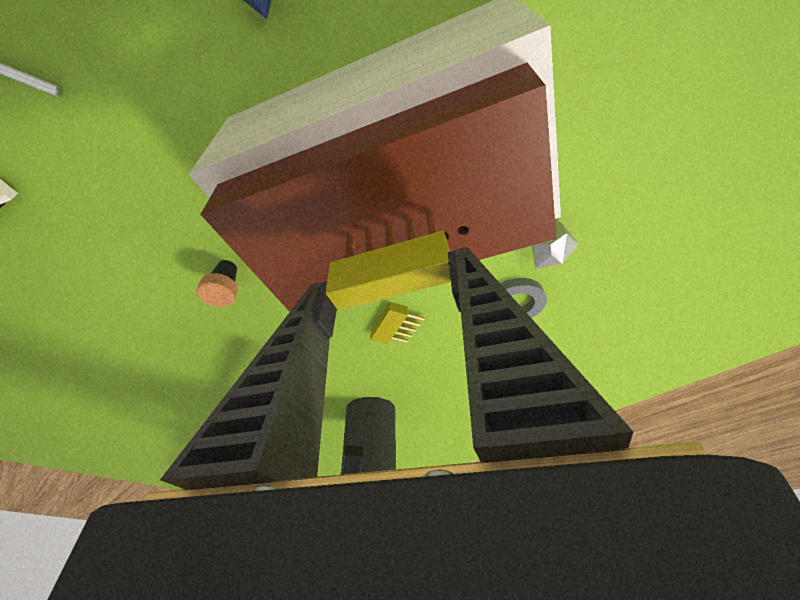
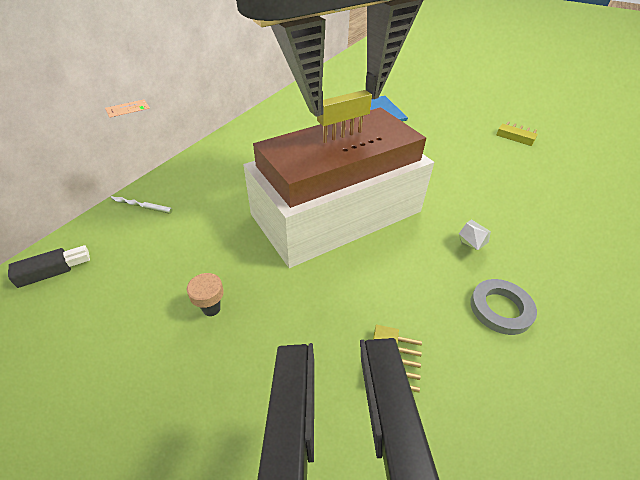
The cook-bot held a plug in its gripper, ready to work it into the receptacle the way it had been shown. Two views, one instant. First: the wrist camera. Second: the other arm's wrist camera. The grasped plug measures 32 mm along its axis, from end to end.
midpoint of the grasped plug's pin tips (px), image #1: [389, 227]
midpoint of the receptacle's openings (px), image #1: [423, 242]
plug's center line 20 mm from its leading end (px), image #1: [389, 263]
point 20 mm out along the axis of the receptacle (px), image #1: [427, 278]
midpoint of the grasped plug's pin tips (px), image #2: [342, 136]
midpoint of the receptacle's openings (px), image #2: [362, 144]
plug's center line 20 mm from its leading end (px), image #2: [344, 112]
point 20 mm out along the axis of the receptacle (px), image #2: [365, 120]
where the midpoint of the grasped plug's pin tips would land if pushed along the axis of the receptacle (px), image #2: [342, 139]
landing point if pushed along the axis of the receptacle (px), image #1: [389, 224]
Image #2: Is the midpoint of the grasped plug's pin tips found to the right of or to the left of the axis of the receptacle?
left
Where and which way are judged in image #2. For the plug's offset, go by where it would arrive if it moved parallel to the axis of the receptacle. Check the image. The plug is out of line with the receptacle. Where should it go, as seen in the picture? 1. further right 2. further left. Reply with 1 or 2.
1
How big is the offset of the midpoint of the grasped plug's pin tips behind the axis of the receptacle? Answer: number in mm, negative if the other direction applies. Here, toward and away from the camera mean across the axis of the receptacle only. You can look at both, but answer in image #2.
5.0
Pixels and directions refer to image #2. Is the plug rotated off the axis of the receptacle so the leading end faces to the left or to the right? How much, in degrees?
0°
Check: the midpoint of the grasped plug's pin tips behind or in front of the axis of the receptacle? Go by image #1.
in front
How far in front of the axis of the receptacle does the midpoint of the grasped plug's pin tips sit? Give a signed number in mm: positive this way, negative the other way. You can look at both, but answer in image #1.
10.1
